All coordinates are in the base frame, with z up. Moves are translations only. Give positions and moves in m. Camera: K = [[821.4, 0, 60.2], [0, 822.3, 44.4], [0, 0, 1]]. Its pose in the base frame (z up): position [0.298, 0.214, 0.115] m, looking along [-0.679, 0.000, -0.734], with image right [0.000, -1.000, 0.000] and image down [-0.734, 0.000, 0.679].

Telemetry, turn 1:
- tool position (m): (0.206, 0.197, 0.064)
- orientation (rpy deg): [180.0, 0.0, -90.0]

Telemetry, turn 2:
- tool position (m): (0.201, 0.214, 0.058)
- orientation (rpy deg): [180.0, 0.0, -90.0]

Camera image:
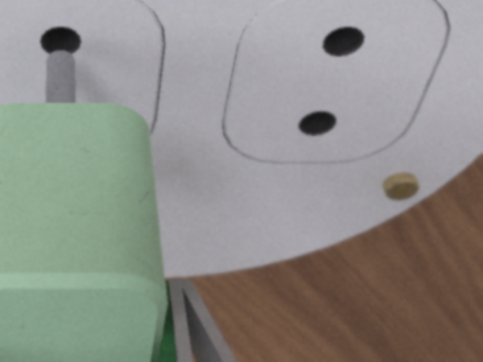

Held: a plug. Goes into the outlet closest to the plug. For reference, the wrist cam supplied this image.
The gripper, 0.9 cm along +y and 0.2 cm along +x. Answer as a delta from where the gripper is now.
(0.002, 0.009, 0.000)

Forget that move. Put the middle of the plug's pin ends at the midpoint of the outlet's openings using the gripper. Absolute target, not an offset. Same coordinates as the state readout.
(0.201, 0.214, 0.054)

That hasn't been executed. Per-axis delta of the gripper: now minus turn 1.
(-0.005, 0.017, -0.006)
